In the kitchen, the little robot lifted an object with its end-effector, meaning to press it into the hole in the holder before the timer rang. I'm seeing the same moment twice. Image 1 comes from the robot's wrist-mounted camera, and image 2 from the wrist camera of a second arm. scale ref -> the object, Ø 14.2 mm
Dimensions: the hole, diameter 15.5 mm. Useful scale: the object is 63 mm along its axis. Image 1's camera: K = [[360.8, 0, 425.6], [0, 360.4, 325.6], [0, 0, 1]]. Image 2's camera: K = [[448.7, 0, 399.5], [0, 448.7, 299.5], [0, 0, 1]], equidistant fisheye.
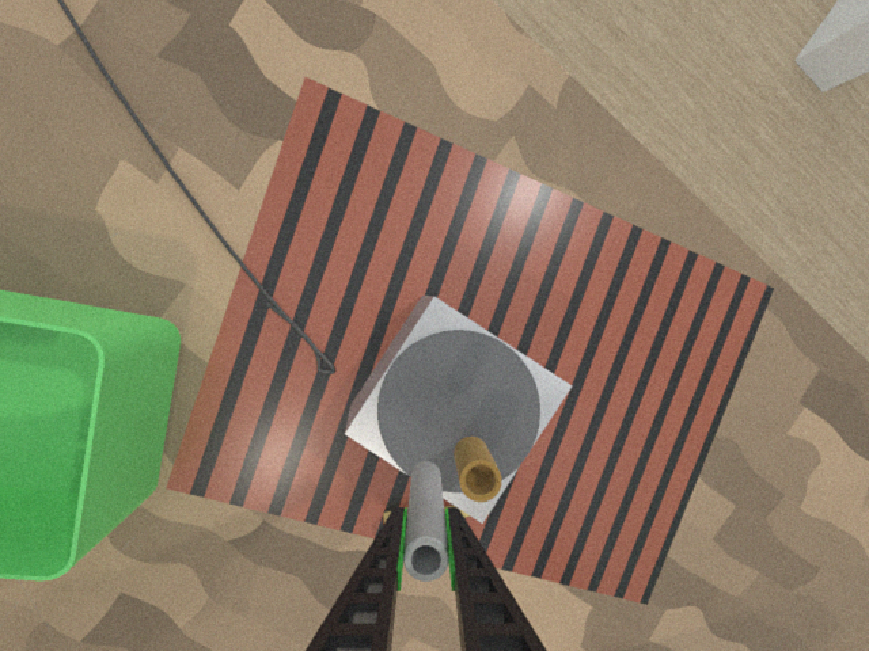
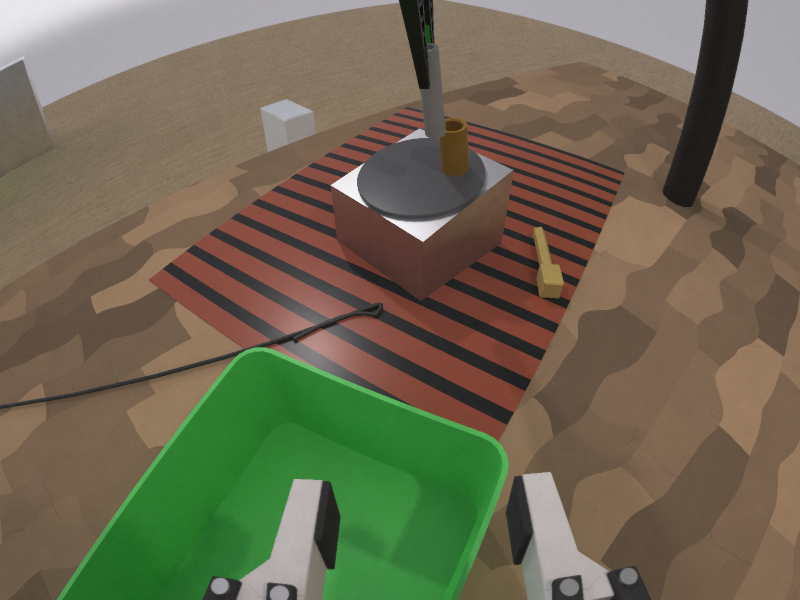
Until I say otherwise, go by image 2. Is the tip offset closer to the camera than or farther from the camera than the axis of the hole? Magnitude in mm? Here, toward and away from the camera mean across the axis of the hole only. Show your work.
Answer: Image 2: tip at (435, 132), hole at (452, 125)
Image 1: tip at (426, 475), hole at (480, 481)
Let g be the gap along the axis, d the offset away from image 2's camera, and s the offset to the right in image 2
s ≈ -12.3 mm
In image 2 it looks -4.8 mm out along the axis: 0.86 g + 0.51 d + 0.01 s = -4.8
In image 1 it looks -24.2 mm across the axis (right is positive): 0.99 d - 0.15 s = -24.2
Solving: g = 10.2 mm, d = -26.3 mm
Answer: Closer, 26.3 mm
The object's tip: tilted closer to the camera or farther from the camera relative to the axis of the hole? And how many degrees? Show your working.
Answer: If it were straight, the object would be seen about 58° from end-on
It's seen about 58° from end-on
Its back end leans 58 - 58 = 0°
Answer: 0°
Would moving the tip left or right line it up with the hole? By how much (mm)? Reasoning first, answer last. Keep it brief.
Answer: Tip at (435, 132), hole at (452, 125)
Gap along the axis ≈ 10.4 mm
Pushed straight in, it lands at (436, 145)
Its miss has a component of 17.2 px left
Scale that way ≈ 1.4 px/mm
Offset = 17.2 / 1.4 = 12.3 mm
Answer: Right, 12.3 mm
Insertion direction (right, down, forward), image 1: [0.00, 0.00, 1.00]
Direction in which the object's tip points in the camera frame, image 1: [0.00, 0.00, 1.00]
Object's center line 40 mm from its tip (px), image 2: (430, 80)
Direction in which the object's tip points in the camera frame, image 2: [0.13, 0.60, 0.79]
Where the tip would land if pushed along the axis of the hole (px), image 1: (426, 467)
